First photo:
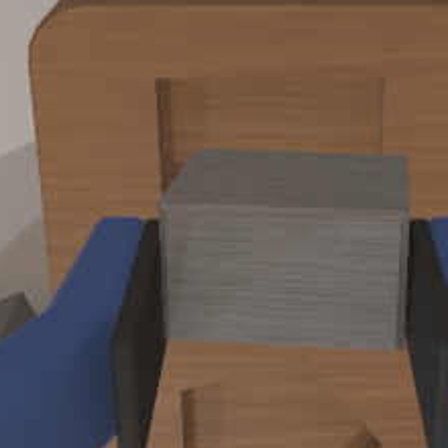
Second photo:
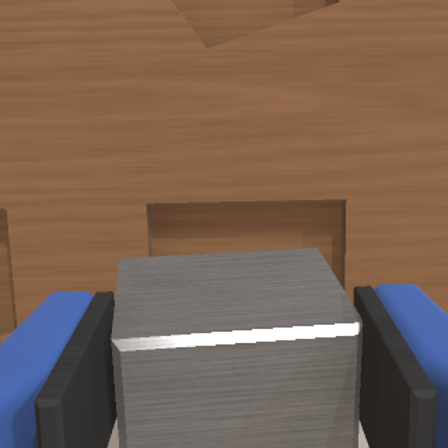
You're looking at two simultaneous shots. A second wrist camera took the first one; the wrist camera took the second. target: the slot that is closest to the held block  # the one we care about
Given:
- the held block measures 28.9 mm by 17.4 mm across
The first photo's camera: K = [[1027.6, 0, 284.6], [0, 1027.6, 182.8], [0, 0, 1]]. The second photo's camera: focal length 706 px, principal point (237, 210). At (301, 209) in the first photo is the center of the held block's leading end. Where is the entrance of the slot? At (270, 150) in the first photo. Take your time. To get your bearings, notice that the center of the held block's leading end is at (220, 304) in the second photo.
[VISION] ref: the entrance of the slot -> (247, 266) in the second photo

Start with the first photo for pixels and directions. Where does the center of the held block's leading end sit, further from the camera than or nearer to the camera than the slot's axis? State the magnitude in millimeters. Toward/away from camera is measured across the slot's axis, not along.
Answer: further, 0.5 mm
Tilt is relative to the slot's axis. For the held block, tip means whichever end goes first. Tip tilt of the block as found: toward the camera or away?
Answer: As found, the tip is tilted 6° away from the camera.
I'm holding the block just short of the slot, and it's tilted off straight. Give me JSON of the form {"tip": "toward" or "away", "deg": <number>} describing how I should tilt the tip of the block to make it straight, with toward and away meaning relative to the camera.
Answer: {"tip": "toward", "deg": 6}
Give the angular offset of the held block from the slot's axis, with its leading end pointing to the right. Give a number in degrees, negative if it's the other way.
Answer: 6
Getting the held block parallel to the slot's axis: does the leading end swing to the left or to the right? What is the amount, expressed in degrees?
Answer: left, 6°
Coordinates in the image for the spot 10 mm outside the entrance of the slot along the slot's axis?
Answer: (269, 175)
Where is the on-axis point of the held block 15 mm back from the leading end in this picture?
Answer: (290, 247)
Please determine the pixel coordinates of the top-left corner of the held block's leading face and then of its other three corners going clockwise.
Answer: (205, 153), (400, 160), (396, 265), (207, 257)
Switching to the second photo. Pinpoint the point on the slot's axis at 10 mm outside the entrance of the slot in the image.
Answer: (248, 283)
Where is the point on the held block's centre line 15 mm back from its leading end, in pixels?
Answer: (231, 354)
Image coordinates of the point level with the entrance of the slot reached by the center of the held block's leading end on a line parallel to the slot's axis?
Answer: (221, 263)
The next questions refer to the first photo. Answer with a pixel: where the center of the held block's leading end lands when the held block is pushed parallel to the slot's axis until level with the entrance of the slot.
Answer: (299, 153)
